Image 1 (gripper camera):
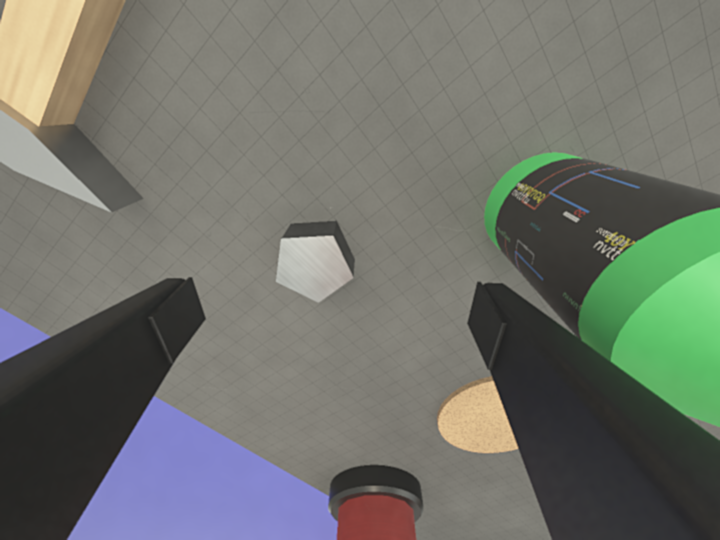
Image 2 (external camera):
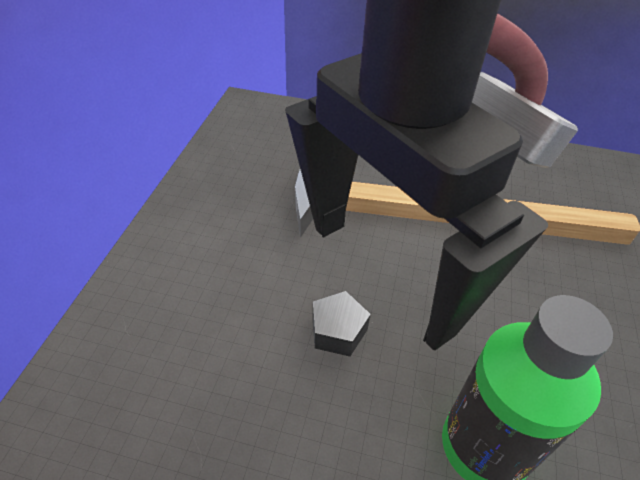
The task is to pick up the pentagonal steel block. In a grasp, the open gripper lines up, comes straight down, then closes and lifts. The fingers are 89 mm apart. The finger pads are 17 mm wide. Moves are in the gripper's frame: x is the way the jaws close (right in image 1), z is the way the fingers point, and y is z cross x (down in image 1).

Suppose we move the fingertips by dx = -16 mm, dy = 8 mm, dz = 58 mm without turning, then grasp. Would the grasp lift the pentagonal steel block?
Yes.
